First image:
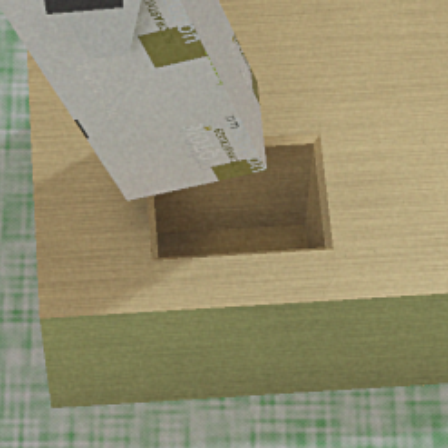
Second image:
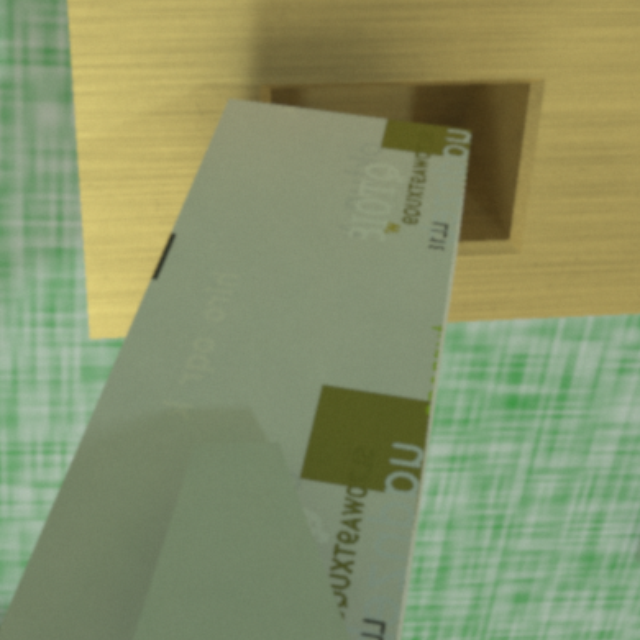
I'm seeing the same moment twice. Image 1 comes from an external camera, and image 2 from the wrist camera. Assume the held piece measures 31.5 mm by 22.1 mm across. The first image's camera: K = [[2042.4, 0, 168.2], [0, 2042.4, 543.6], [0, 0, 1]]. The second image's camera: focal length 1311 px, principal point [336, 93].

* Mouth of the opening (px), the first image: [237, 195]
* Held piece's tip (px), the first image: [192, 141]
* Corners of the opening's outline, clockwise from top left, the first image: [150, 149], [313, 139], [325, 243], [158, 254]
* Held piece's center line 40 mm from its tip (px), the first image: [137, 44]
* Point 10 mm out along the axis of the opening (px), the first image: [238, 170]
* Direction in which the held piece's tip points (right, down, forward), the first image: [0.28, 0.31, 0.91]
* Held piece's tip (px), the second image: [345, 182]
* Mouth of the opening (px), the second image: [397, 173]
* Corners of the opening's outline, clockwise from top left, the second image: [271, 94], [533, 88], [512, 246], [268, 255]
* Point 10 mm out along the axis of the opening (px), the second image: [409, 214]
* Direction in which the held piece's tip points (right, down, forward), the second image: [0.17, -0.54, 0.82]
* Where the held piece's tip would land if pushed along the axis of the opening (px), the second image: [334, 135]
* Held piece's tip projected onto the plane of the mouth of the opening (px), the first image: [192, 172]

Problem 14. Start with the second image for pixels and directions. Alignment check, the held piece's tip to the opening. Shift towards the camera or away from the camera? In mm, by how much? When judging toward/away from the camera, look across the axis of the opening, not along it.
Away, 9 mm

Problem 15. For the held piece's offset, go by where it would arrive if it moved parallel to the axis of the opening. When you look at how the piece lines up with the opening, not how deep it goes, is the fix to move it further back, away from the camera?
Yes

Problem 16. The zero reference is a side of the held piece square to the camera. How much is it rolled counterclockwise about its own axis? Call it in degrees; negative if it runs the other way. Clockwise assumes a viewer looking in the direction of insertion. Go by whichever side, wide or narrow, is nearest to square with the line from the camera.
9.5

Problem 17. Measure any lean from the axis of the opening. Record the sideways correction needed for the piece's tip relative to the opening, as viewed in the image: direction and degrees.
Left, 16.8°

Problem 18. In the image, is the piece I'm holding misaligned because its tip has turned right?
Yes
